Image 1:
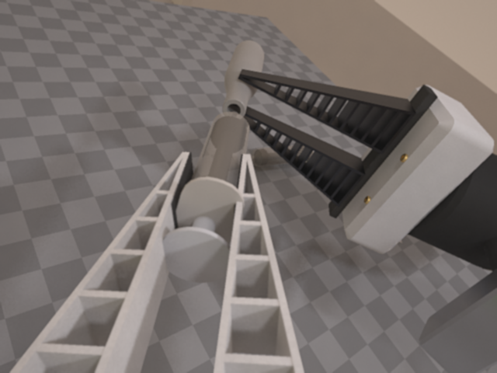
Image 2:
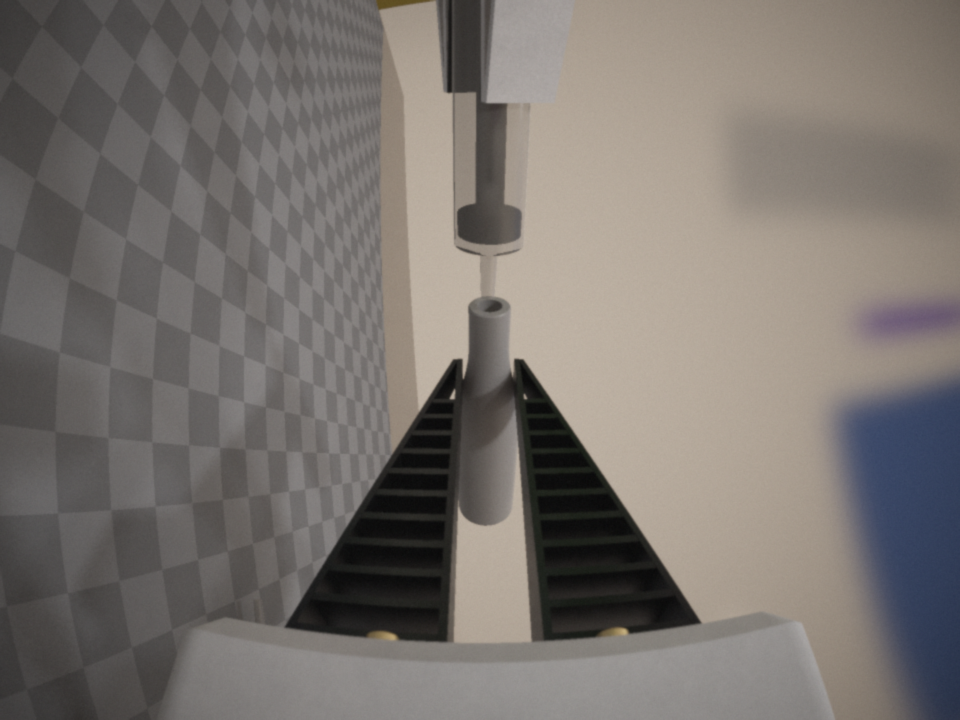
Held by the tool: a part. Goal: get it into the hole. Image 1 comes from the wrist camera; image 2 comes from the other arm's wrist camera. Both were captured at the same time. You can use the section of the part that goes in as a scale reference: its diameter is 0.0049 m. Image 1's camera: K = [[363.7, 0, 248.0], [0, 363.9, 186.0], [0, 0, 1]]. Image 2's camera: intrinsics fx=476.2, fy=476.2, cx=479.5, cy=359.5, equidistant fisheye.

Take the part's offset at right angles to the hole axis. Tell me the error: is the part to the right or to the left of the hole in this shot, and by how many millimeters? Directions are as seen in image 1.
To the right, 1.0 millimeters

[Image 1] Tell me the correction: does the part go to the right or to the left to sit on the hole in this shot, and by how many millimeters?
To the left, 1.0 millimeters

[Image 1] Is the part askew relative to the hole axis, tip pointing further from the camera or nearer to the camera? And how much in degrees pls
0°

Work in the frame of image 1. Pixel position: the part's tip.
(234, 115)

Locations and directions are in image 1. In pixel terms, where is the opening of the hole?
(233, 110)

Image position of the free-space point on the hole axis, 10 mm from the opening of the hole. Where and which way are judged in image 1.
(231, 118)

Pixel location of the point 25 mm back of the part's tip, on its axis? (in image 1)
(228, 137)

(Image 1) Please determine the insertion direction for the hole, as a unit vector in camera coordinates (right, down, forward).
[0.09, -0.59, 0.80]

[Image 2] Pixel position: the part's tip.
(487, 296)

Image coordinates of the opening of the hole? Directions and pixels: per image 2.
(489, 305)

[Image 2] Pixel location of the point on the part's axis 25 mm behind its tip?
(489, 213)

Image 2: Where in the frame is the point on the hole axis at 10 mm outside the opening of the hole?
(490, 274)

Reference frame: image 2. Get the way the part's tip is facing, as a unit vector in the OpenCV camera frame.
[-0.01, 0.81, 0.59]

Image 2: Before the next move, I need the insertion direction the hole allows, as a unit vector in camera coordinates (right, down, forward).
[0.00, 0.81, 0.59]

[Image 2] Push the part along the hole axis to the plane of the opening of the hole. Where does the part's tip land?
(487, 307)

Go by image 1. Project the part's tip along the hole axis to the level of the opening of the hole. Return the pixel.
(235, 112)

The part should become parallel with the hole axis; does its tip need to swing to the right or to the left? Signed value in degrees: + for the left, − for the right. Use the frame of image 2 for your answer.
0

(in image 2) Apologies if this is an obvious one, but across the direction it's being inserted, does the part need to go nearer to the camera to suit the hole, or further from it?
further

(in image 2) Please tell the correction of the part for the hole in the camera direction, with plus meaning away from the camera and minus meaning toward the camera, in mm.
+1.1 mm
